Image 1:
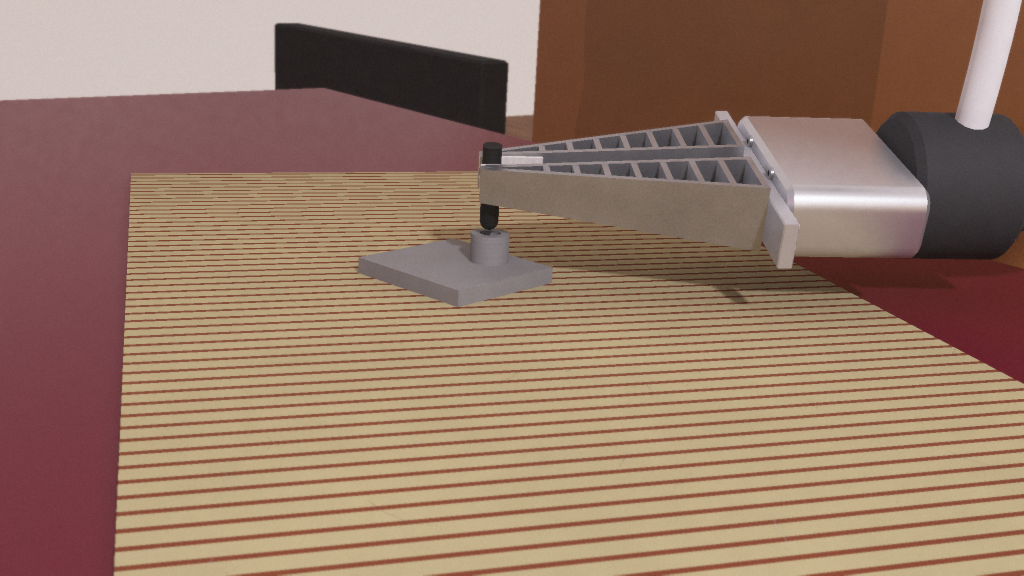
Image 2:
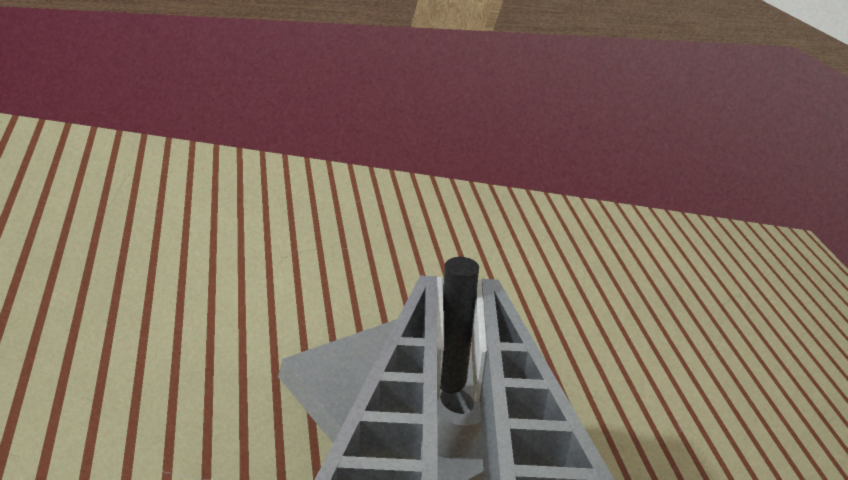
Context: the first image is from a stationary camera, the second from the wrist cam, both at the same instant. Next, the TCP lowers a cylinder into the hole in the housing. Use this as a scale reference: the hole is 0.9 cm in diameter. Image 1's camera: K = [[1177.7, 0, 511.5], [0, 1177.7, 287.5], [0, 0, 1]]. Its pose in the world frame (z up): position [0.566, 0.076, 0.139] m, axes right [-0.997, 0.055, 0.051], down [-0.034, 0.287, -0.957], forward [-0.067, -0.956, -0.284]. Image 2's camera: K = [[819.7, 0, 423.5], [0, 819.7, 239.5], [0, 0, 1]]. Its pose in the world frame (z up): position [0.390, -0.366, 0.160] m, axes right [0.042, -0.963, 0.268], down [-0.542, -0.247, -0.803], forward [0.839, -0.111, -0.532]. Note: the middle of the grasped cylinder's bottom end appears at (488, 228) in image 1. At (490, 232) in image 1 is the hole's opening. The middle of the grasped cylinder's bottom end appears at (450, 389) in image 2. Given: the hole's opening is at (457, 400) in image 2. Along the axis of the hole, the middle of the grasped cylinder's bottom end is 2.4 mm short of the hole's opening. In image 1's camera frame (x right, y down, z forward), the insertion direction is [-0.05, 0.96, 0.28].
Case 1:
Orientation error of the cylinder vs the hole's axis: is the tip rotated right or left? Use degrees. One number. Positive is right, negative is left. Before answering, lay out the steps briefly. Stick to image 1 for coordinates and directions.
Tip at (488, 228)
30 mm back along its center line: (491, 162)
If it were straight, that would be at (492, 158)
The difference has a component of 0.0 px left
At about 2.44 px/mm, that's 0.0 / 2.44 = 0.0 mm
Its top leans asin(0.0 / 30) = 0° that way
=> 0
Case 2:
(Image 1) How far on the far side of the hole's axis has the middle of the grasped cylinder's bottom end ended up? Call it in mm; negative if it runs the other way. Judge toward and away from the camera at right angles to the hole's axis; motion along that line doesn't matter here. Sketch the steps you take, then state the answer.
Image 1: tip at (488, 228), hole at (490, 232)
Image 2: tip at (450, 389), hole at (457, 400)
Let g be the gap along the axis, d the offset away from image 1's camera, and s the offset to the right in image 1
s ≈ -0.7 mm
In image 1 it looks 1.7 mm out along the axis: 0.97 g + 0.24 d = 1.7
In image 2 it looks -2.7 mm across the axis (right is positive): 0.98 d + 0.21 s = -2.7
Solving: g = 2.4 mm, d = -2.6 mm
=> -2.6
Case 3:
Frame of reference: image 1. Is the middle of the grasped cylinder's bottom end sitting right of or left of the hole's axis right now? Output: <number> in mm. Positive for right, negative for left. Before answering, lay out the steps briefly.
Tip at (488, 228), hole at (490, 232)
Gap along the axis ≈ 2.4 mm
Pushed straight in, it lands at (488, 234)
Its miss has a component of 1.8 px left
Scale that way ≈ 2.37 px/mm
Offset = 1.8 / 2.37 = 0.8 mm
=> -0.8
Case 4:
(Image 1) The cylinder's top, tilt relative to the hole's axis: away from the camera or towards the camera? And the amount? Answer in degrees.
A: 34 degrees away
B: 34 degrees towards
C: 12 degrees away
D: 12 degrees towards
D
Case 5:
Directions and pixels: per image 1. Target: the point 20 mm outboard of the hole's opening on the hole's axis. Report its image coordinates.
(492, 186)
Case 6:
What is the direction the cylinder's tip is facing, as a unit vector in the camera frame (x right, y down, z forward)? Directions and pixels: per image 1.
[-0.05, 0.87, 0.48]
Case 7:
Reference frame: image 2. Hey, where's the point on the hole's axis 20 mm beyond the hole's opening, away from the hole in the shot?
(481, 342)
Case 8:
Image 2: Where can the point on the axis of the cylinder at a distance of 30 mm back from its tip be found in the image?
(459, 293)
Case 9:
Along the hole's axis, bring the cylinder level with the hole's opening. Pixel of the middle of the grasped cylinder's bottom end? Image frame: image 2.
(447, 395)
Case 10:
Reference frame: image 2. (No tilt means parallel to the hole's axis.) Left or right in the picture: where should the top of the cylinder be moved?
Right
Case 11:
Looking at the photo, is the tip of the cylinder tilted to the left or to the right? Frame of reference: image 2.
To the right.
